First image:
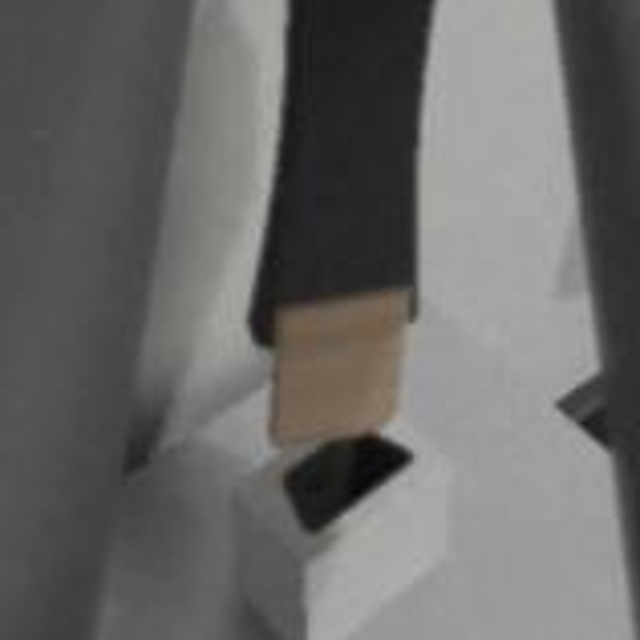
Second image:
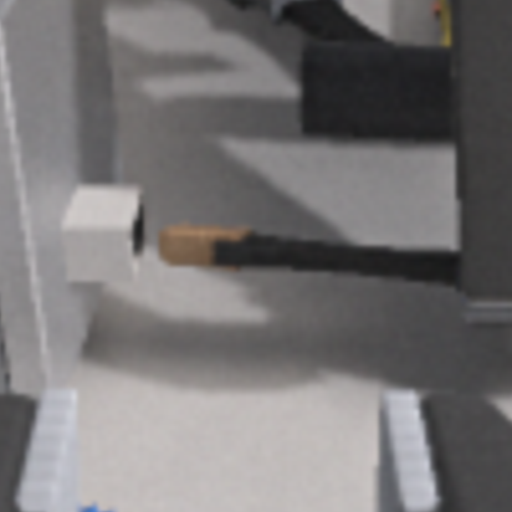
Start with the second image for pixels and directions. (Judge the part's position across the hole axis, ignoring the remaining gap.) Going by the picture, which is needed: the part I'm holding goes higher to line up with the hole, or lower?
higher
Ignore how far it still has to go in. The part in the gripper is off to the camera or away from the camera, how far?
Away from the camera, 0.9 mm.
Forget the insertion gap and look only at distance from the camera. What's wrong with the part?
Too far from the camera.
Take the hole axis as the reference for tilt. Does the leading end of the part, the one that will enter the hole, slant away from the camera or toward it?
away
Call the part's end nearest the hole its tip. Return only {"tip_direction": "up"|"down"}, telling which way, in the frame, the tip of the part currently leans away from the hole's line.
{"tip_direction": "up"}
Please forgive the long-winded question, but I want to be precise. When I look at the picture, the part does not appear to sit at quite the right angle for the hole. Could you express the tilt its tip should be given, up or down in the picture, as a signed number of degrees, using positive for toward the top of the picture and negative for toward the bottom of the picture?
-4.8°
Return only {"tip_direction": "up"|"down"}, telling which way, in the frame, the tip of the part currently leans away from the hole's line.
{"tip_direction": "up"}
